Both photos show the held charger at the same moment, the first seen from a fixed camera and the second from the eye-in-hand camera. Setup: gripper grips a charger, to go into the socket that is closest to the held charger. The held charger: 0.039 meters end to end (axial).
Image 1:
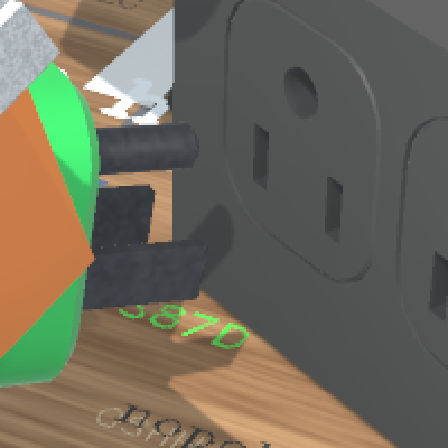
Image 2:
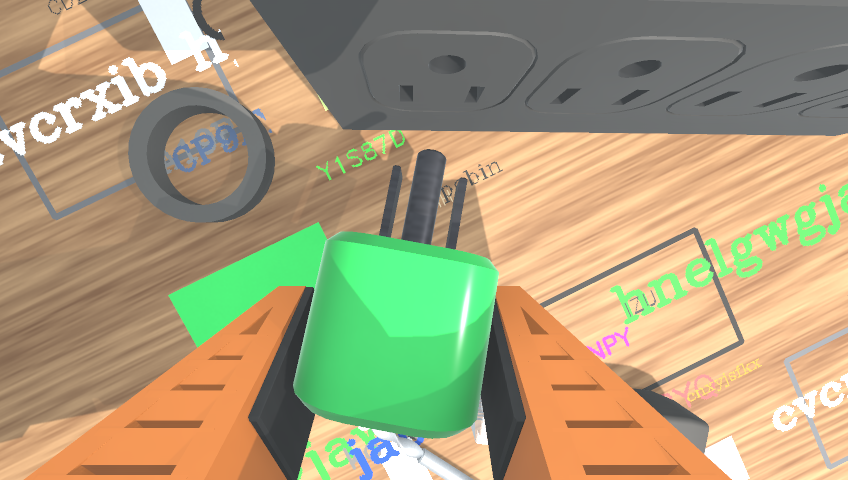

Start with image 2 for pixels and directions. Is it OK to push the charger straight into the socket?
Not yet. Swing the charger's tail end 10 degrees right and 11 degrees away from the camera, pivoting on its tip. Turn it 3 degrees clockwise, as seen from its tail end. Shift the charger 2.1 mm right and 2.6 mm towards the camera. Then slide it straight in.

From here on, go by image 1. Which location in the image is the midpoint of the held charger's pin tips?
(182, 196)

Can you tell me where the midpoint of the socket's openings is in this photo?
(298, 141)

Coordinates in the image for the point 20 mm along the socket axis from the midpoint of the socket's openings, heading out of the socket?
(143, 200)

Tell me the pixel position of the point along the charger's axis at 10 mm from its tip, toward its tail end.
(95, 203)

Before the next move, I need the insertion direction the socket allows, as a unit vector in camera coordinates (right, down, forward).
[0.80, -0.37, 0.47]

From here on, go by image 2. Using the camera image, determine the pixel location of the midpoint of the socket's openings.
(443, 82)

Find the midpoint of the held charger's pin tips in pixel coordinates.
(431, 167)

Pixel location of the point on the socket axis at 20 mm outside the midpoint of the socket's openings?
(442, 200)

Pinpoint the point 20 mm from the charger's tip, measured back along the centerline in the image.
(410, 276)

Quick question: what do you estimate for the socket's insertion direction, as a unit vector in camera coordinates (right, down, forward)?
[0.00, -1.00, -0.06]

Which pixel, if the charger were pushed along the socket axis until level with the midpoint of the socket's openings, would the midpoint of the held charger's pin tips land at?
(431, 89)

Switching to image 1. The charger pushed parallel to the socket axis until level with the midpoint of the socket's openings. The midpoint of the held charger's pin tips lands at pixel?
(286, 156)

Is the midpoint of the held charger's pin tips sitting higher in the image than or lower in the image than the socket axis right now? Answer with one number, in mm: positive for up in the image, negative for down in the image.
-1.0

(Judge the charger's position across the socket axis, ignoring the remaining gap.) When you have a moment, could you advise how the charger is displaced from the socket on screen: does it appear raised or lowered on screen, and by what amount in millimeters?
Lowered, 1.0 mm
